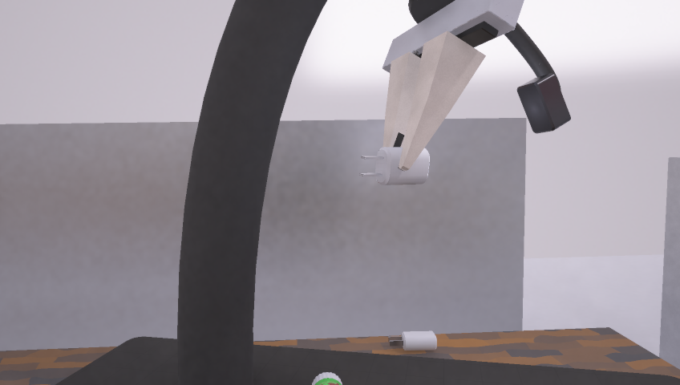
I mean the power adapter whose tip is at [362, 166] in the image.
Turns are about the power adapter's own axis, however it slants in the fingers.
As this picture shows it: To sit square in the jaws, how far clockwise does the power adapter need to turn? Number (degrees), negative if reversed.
-13
